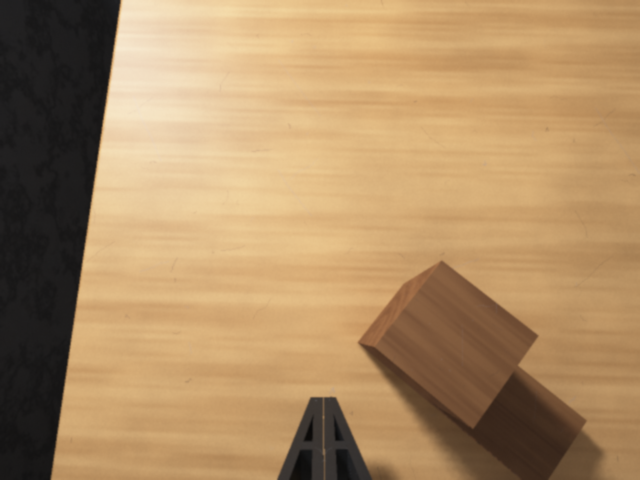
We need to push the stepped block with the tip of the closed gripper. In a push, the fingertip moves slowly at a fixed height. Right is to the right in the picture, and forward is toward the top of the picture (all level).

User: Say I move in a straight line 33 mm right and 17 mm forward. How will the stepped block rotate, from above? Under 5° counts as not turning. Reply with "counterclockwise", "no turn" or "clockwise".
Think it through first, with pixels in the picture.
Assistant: The push goes from [323, 409] to [411, 362].
In the picture, it goes mostly right.
The center of mass is at [449, 358].
The push's line passes above the center of mass.
Pushing right, above the center of mass, turns it clockwise.
Answer: clockwise

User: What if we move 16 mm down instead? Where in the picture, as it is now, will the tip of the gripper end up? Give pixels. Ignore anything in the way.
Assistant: [323, 402]

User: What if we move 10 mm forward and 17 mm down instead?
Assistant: [323, 375]

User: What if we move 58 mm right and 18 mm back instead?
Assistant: [485, 463]

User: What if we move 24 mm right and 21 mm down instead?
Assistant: [382, 400]

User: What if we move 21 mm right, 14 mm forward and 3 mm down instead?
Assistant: [377, 369]

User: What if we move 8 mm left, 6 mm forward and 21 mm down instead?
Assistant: [303, 384]
